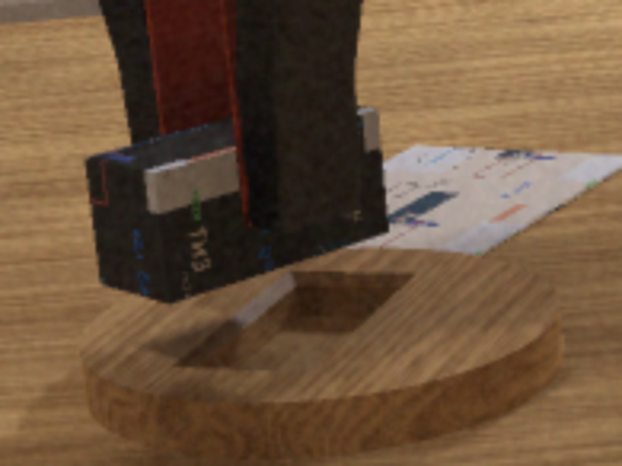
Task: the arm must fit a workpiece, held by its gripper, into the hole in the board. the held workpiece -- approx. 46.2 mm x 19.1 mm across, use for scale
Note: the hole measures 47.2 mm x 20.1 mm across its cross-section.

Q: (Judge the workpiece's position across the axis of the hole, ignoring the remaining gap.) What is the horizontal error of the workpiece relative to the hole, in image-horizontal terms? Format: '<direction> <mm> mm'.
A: left 8 mm

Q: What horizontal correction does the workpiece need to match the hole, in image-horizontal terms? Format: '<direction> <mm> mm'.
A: right 8 mm
